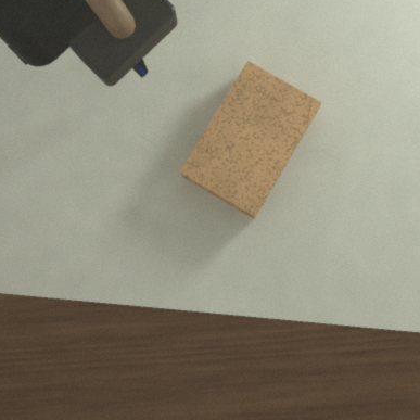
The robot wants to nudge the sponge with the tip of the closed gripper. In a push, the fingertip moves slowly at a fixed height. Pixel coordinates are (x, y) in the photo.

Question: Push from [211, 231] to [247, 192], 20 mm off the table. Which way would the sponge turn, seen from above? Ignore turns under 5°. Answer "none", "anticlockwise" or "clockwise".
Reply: anticlockwise
